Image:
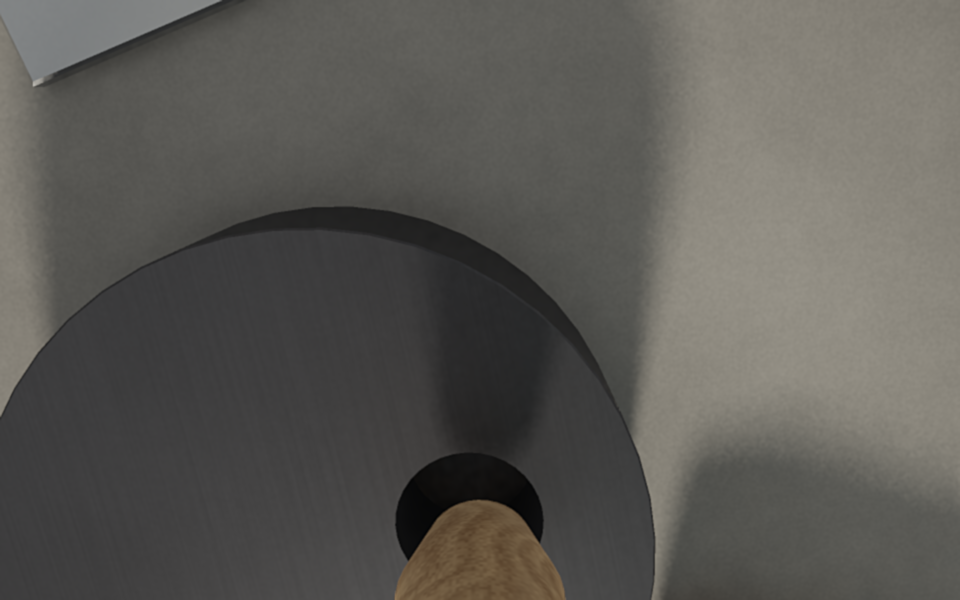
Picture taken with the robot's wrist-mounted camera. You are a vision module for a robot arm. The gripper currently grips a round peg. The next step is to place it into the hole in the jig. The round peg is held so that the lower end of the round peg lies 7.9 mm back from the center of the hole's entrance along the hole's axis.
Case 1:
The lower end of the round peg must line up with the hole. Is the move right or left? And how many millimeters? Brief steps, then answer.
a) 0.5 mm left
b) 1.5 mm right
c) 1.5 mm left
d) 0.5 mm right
Tip at (480, 547), hole at (469, 522)
Gap along the axis ≈ 7.9 mm
Pushed straight in, it lands at (480, 522)
Its miss has a component of 10.5 px right
Scale that way ≈ 6.83 px/mm
Offset = 10.5 / 6.83 = 1.5 mm
So: c
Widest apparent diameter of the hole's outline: 148 px
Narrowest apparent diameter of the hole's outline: 137 px
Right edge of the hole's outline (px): (543, 523)
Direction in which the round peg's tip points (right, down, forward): [0.00, -0.30, 0.95]
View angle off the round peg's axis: 32°
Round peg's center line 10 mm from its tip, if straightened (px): (479, 582)
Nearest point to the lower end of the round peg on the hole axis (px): (468, 547)
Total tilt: 6°
